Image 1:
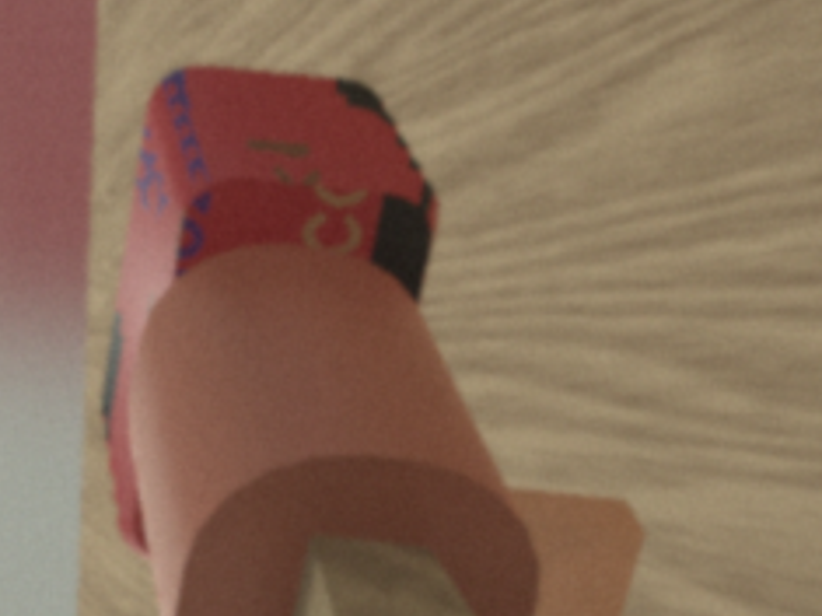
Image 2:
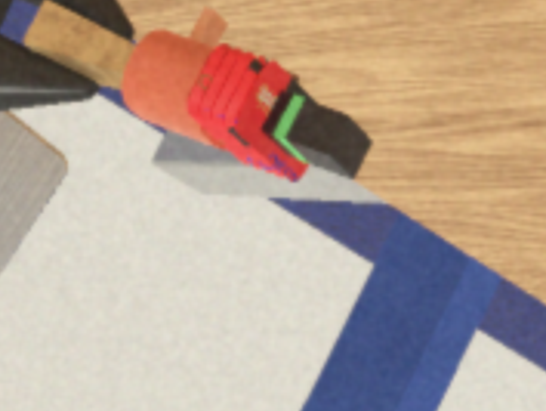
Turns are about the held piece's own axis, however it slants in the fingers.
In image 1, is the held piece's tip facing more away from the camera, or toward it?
away
